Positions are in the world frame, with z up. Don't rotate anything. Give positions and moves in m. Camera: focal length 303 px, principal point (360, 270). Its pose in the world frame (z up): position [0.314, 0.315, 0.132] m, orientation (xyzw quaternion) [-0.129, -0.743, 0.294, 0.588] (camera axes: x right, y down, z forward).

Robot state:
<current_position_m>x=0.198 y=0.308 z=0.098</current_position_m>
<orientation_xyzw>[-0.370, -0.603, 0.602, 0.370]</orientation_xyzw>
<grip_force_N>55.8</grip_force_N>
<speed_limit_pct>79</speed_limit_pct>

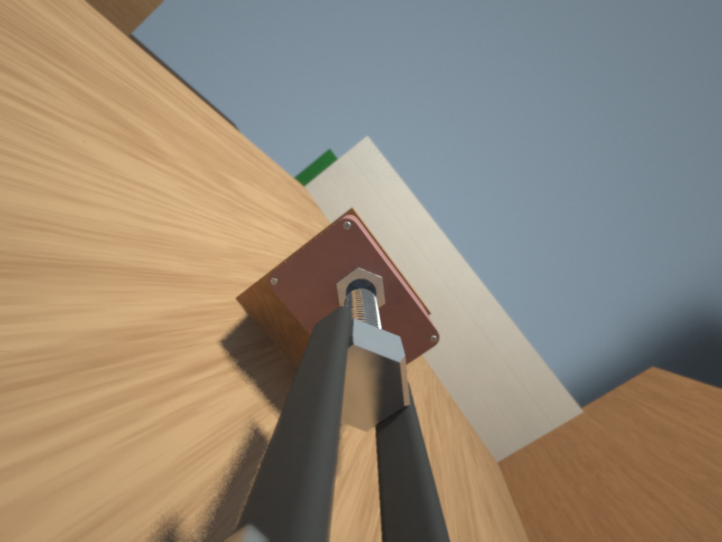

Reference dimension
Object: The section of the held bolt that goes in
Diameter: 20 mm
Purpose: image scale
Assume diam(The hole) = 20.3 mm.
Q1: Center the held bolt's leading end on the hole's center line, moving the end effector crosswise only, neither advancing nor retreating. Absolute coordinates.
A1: x=0.198 y=0.308 z=0.098
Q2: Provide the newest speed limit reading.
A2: 79%
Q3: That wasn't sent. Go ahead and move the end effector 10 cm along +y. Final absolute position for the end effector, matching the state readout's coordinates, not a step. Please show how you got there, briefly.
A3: Now at x=0.198 y=0.308 z=0.098
Move by x=0.000 y=0.100 z=0.000
x: 0.198 + 0.000 = 0.198
y: 0.308 + 0.100 = 0.408
z: 0.098 + 0.000 = 0.098
So: x=0.198 y=0.408 z=0.098
